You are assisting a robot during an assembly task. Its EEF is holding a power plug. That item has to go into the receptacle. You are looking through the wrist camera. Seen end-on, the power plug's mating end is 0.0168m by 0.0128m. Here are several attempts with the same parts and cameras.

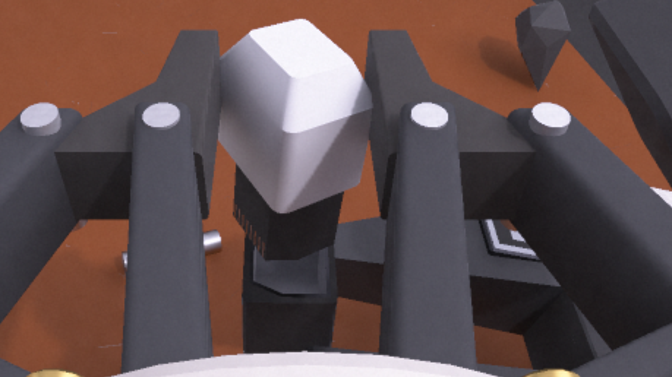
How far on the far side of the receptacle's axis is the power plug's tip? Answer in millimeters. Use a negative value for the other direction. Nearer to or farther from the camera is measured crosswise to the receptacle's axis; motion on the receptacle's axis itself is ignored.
1.7
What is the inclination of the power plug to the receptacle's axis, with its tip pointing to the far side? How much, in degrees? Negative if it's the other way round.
-3
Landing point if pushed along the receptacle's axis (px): x=278, y=246

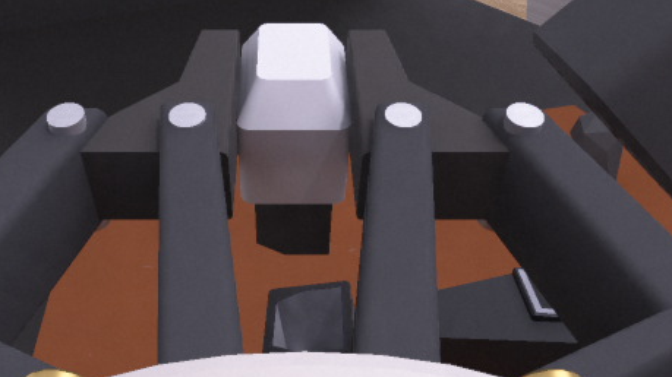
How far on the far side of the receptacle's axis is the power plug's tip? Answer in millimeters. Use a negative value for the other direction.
3.6
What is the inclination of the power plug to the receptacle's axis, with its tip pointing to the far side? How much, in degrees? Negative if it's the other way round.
19
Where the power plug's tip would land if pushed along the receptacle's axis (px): x=309, y=306

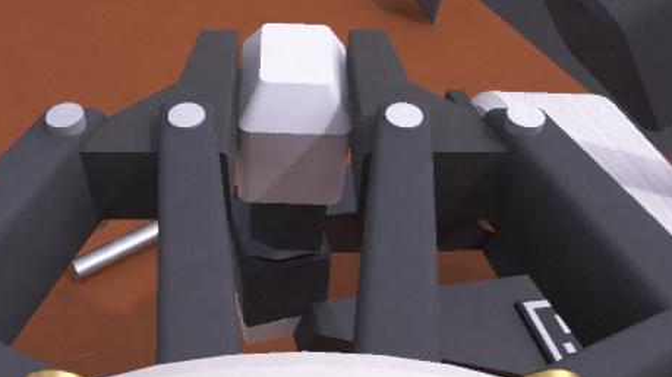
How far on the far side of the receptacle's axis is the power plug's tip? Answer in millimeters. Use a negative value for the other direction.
0.7
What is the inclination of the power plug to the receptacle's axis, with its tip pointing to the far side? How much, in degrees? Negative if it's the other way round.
1
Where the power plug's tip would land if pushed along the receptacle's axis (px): x=285, y=218

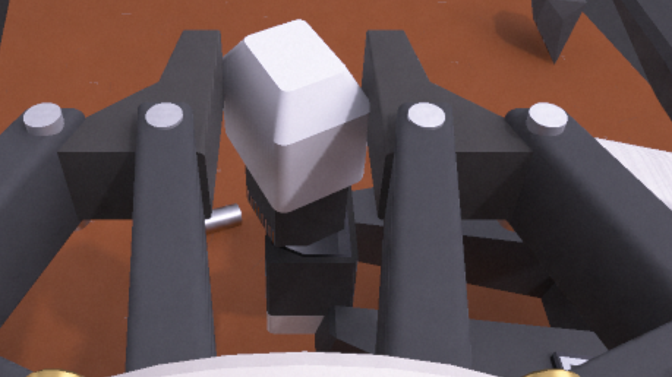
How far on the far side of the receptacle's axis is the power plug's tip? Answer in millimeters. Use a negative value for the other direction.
-0.3
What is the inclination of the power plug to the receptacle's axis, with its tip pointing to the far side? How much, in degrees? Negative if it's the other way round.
4
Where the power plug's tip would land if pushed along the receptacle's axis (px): x=291, y=217

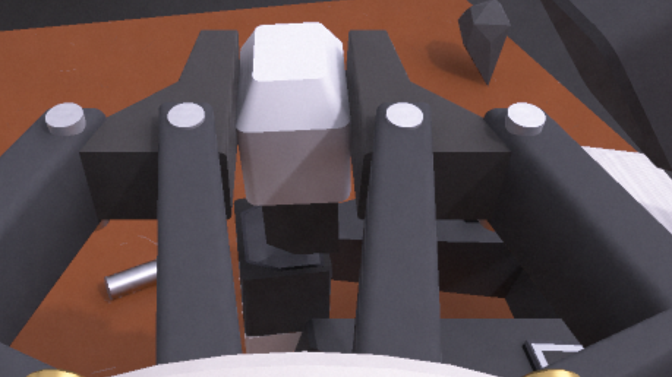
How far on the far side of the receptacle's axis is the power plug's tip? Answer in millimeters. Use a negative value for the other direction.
-2.2
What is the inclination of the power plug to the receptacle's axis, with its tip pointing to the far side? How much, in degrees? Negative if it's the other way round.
5
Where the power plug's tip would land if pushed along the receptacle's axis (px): x=301, y=241

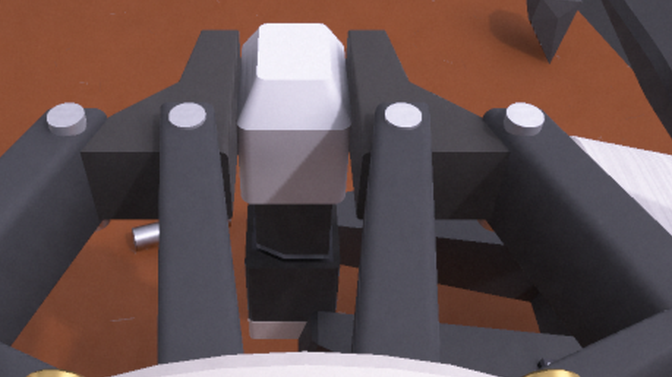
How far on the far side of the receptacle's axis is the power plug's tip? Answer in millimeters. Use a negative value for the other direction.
0.0
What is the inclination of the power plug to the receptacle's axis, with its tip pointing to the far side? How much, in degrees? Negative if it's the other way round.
0
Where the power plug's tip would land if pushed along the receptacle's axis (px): x=291, y=220
